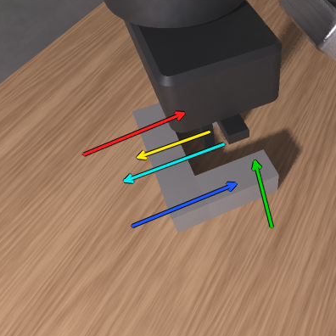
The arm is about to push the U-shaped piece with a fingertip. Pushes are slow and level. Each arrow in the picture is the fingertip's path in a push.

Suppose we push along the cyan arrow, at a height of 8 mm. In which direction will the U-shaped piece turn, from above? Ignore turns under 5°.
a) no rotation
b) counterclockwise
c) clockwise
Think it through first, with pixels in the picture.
The push goes from [223, 144] to [125, 180].
In the picture, it goes mostly left.
The center of mass is at [194, 153].
The push's line passes through the center of mass.
Pushing left, through the center of mass, slides it with almost no turn.
Answer: a
